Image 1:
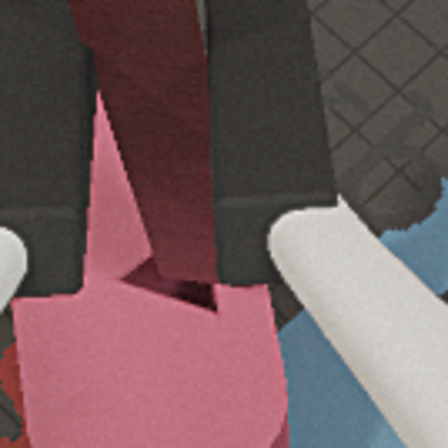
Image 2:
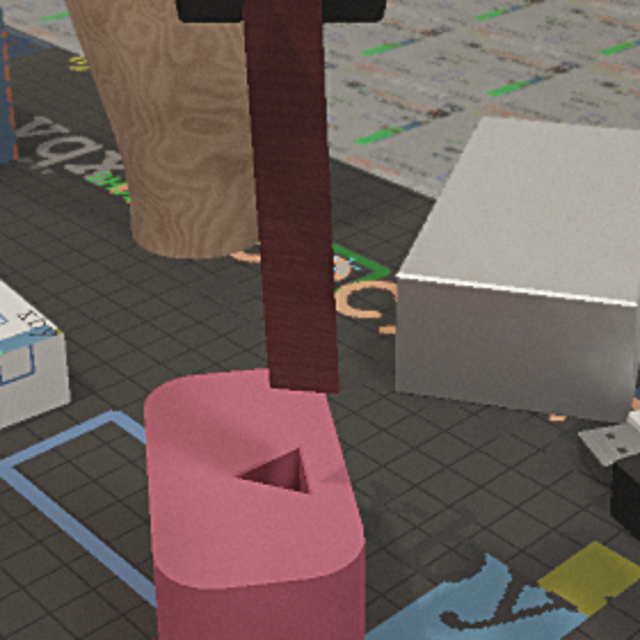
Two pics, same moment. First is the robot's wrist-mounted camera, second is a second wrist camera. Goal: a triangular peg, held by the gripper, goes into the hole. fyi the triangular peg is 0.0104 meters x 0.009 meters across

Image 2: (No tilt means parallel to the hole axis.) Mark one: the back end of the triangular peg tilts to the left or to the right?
left
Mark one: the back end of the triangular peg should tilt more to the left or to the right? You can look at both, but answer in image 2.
right
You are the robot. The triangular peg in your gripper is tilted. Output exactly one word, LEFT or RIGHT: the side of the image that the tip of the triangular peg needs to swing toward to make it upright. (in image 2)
LEFT
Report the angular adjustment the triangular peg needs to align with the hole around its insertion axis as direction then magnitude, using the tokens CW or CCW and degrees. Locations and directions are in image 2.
CW 10
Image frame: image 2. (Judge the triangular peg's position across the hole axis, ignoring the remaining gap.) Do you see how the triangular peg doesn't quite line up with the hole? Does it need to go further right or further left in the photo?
It needs to go further left.
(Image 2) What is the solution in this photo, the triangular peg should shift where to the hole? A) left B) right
A
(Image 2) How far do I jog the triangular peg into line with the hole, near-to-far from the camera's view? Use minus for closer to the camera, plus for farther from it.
+7 mm
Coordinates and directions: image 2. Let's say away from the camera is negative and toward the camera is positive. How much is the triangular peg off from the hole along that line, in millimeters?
+7 mm
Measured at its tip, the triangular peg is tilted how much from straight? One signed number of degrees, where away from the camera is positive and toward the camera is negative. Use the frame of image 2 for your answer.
+5°
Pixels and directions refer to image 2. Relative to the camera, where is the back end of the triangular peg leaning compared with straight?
Toward the camera
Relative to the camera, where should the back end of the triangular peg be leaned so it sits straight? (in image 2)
Away from the camera
